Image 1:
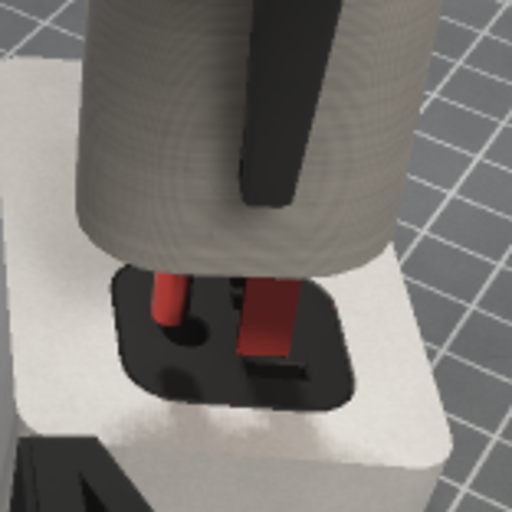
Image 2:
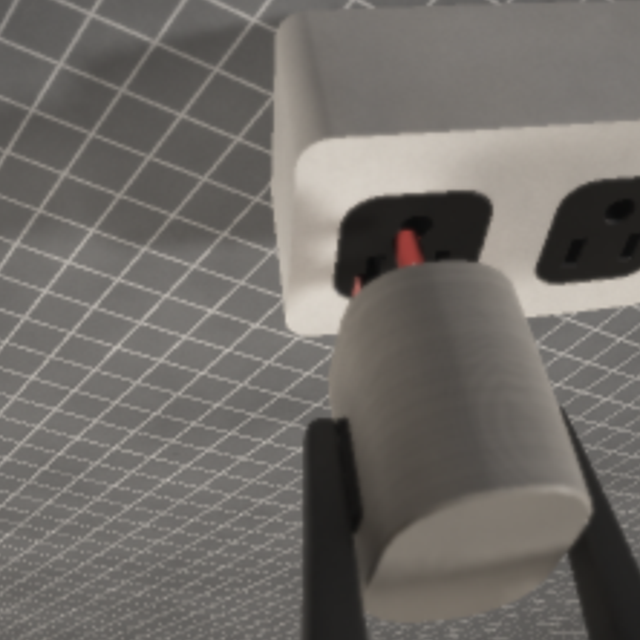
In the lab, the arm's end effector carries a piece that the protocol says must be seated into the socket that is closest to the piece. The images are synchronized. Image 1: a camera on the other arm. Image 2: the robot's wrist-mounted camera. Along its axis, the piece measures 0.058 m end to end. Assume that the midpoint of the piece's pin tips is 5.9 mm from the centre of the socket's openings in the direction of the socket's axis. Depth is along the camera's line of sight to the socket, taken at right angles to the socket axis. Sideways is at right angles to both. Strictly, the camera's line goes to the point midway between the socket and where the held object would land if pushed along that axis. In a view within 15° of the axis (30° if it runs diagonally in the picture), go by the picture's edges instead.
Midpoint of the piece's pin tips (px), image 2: [398, 264]
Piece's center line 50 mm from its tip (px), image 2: [461, 514]
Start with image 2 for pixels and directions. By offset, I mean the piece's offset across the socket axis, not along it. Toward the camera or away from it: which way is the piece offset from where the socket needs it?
Toward
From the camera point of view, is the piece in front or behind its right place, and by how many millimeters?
In front, 4.6 mm
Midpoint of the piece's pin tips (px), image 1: [216, 318]
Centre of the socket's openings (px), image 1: [230, 332]
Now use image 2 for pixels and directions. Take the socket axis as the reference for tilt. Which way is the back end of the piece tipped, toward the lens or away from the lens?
Toward the lens
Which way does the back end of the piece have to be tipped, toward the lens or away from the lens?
Away from the lens
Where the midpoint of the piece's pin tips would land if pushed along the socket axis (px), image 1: [206, 351]
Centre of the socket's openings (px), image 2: [411, 250]
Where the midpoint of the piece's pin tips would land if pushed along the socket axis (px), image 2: [392, 238]
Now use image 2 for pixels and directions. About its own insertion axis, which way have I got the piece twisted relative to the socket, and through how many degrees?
Clockwise, through 4 degrees.
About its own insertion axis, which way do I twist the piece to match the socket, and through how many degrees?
Counterclockwise, through 4 degrees.
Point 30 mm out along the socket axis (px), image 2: [443, 392]
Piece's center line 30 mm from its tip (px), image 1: [242, 125]
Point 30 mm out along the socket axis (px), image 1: [288, 149]
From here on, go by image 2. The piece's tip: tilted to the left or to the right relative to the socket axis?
Left
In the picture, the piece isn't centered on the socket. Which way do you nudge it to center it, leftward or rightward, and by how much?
Rightward, 2.8 mm
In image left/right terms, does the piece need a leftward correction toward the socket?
No
